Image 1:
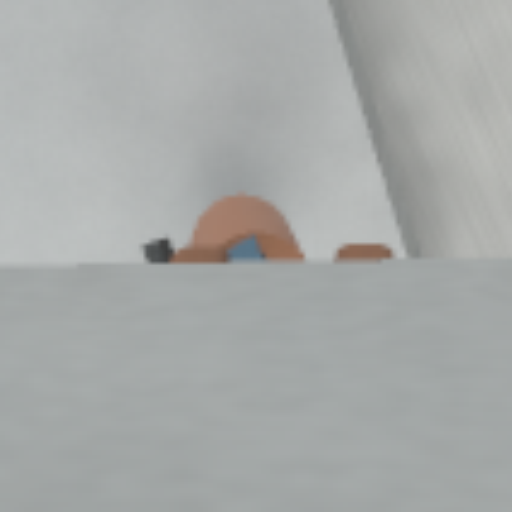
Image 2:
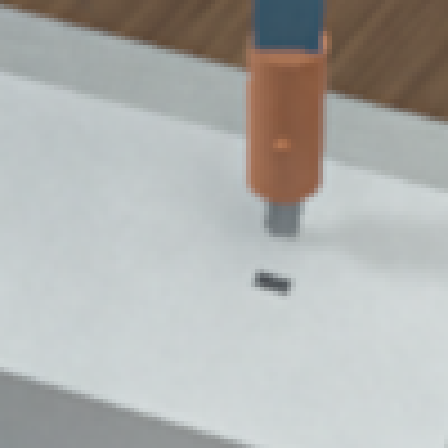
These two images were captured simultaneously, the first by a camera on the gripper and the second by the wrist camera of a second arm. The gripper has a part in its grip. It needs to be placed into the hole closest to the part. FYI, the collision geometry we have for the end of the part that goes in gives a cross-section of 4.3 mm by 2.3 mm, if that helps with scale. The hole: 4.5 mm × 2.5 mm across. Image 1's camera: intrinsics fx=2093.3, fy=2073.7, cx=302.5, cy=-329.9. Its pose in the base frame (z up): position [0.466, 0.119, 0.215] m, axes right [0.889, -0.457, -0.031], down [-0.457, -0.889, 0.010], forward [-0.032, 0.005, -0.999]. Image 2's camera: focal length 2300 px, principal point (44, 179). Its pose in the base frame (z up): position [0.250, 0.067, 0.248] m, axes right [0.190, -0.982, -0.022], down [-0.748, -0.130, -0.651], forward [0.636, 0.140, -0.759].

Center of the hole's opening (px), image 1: (162, 264)
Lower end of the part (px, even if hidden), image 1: (237, 232)
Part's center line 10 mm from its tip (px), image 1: (243, 250)
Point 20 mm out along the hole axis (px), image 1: (138, 337)
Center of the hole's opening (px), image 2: (272, 282)
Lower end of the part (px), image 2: (282, 234)
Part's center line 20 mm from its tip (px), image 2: (286, 107)
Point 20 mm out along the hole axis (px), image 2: (281, 175)
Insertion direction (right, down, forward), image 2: [0.02, 0.65, 0.76]
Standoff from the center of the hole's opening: 0 mm
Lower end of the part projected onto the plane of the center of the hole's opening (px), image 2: (282, 236)
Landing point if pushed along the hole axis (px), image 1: (238, 231)
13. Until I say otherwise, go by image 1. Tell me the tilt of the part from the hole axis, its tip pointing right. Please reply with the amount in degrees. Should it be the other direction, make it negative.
-4.3
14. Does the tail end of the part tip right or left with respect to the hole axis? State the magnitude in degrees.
4.3° right
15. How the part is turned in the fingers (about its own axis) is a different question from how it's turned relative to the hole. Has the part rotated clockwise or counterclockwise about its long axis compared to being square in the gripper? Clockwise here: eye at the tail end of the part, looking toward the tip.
Counterclockwise
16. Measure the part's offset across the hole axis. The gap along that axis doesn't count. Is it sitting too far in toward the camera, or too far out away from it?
Too far in toward the camera
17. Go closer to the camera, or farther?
Farther.
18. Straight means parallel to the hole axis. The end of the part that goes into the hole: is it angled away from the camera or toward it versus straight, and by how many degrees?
Away from the camera, 8.5°
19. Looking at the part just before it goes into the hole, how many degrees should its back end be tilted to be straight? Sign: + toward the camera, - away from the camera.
-8.5°
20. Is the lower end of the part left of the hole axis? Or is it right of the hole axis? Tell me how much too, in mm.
6 mm right
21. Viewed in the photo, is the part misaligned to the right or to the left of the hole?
Right
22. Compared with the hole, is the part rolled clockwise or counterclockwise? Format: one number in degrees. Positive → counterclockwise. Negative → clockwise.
13.4
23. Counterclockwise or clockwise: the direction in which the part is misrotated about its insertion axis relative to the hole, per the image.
counterclockwise
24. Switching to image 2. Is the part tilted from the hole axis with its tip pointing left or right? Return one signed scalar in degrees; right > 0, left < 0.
2.7
